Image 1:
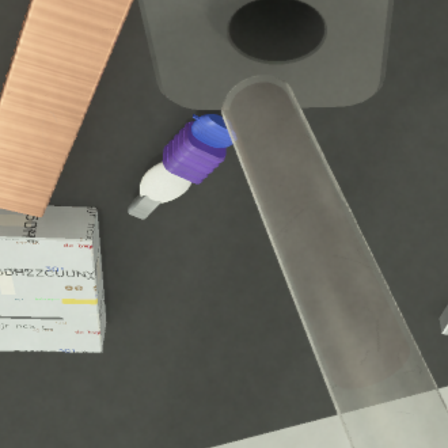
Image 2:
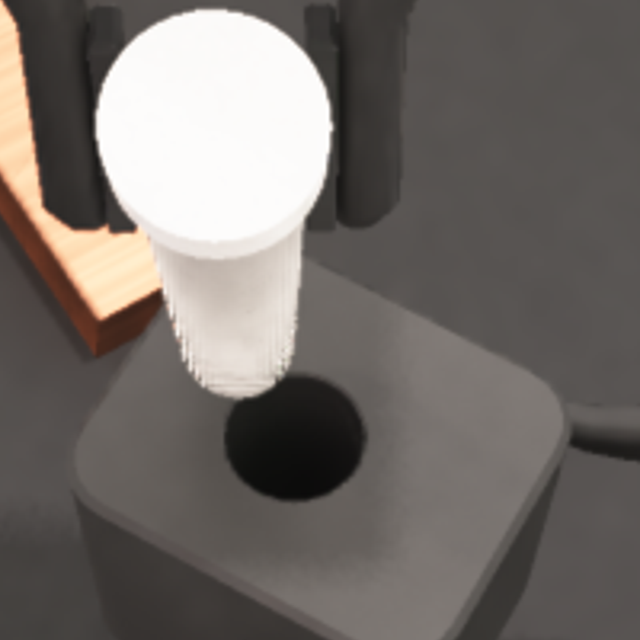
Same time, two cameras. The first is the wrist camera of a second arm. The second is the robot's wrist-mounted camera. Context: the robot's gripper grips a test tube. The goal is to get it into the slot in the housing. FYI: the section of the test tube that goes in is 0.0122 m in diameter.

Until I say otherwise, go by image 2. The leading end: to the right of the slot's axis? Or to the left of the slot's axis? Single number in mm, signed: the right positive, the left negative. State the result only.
-5.9
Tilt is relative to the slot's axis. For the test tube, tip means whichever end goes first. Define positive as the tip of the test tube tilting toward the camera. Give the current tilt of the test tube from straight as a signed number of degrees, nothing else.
-19.9
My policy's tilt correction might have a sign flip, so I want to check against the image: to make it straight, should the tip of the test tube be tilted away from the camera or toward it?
The tip should be tilted toward the camera.
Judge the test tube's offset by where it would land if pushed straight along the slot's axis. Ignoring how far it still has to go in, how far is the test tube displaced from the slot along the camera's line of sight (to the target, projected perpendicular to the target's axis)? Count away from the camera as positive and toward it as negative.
+8.1 mm
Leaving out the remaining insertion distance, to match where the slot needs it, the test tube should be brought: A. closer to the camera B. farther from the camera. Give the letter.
A
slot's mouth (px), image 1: (277, 32)
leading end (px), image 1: (256, 101)
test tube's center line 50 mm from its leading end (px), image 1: (366, 352)
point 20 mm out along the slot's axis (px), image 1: (278, 133)
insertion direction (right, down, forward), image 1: [-0.03, -0.81, 0.58]
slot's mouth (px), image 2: (294, 436)
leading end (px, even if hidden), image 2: (237, 343)
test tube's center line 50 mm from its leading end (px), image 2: (228, 256)
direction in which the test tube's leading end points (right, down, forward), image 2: [-0.06, 0.04, 1.00]
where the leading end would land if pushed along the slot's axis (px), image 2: (239, 372)
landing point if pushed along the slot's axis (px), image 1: (256, 69)
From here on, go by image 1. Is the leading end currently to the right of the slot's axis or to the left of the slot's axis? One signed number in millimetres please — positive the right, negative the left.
-3.4
